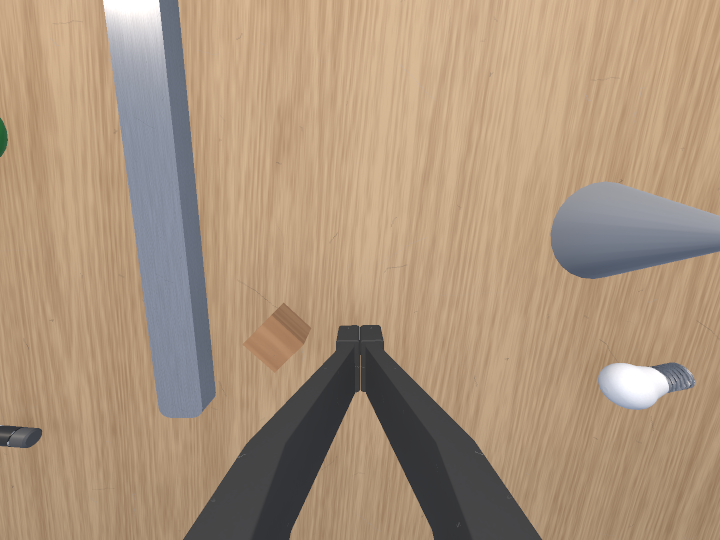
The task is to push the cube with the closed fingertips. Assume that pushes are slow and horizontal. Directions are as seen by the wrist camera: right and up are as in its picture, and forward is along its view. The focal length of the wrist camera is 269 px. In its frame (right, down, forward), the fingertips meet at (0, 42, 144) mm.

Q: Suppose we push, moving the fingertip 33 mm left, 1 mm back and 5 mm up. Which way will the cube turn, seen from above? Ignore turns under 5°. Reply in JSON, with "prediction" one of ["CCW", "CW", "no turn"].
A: {"prediction": "CCW"}

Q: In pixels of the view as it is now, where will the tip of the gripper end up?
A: (298, 338)

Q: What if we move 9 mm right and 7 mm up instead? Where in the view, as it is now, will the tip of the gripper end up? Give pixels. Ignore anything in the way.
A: (376, 334)

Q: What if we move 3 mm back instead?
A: (360, 349)
